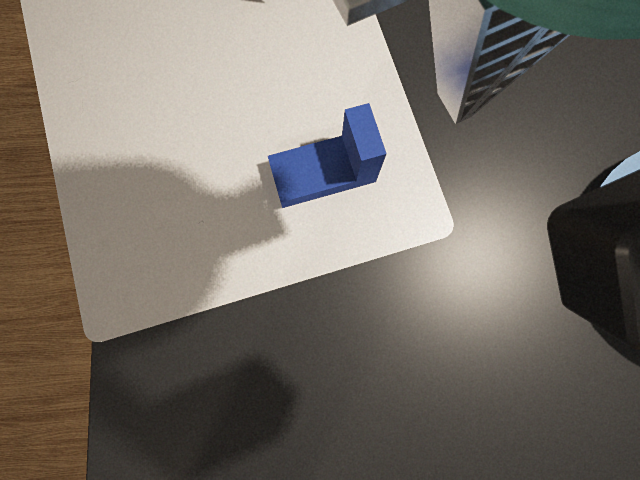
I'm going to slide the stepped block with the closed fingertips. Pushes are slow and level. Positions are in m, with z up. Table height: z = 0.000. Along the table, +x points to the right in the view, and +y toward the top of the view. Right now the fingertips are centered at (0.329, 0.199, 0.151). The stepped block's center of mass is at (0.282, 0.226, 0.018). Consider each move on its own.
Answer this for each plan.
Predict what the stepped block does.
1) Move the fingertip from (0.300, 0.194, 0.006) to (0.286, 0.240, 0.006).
It slides, and turns counterclockwise by about 45° (seen from above).
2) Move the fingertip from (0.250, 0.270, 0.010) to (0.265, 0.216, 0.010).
It slides, and turns counterclockwise by about 40° (seen from above).
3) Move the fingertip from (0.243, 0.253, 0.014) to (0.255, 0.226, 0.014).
It slides, and turns counterclockwise by about 25° (seen from above).
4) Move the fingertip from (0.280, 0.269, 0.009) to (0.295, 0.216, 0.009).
It slides, and turns clockwise by about 45° (seen from above).
